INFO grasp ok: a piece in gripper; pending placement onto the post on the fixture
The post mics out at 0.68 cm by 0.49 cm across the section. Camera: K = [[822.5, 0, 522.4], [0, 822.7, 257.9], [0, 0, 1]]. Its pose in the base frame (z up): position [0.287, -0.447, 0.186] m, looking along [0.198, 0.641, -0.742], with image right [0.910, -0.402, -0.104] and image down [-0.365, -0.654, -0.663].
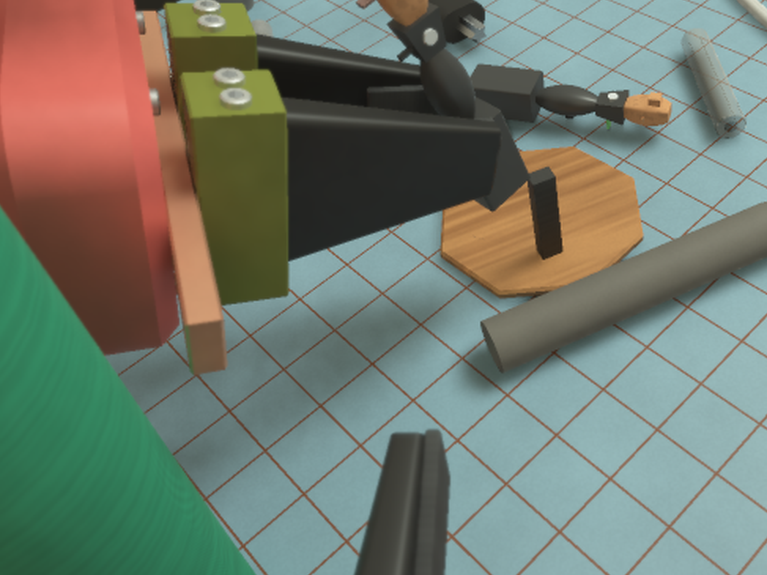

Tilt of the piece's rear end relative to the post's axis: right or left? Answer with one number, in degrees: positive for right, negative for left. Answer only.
-12.5
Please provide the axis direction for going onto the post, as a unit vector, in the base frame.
[0.00, 0.00, -1.00]
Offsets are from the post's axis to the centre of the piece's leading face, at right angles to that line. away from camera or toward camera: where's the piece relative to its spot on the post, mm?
toward camera, 3.9 mm
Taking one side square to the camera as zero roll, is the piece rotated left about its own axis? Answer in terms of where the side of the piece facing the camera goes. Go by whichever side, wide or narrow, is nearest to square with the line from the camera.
no
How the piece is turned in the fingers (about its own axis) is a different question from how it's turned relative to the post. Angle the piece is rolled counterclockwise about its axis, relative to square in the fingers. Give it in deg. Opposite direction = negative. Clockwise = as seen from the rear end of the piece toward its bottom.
17.6
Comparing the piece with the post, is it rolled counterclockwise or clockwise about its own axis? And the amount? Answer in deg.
17.7° counterclockwise
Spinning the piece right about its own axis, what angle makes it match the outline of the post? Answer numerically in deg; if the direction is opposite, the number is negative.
-17.7
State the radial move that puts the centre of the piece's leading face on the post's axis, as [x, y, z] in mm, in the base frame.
[12.5, 0.1, 0.0]
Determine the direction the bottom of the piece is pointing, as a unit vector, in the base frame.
[0.21, -0.05, -0.98]
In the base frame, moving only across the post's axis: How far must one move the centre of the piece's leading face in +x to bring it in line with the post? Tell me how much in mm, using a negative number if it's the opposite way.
12.5
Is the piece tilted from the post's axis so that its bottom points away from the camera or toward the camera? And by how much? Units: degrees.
1.1° away
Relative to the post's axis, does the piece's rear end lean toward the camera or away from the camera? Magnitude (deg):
1.1° toward
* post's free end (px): (540, 175)
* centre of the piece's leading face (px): (498, 186)
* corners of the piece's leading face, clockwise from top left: (464, 194), (502, 160), (532, 177), (493, 213)
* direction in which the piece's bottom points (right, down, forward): [0.31, 0.60, 0.73]
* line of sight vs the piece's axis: 48.0°
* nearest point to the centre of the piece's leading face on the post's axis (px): (540, 170)
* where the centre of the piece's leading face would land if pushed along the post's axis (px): (499, 191)
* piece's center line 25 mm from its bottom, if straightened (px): (485, 111)
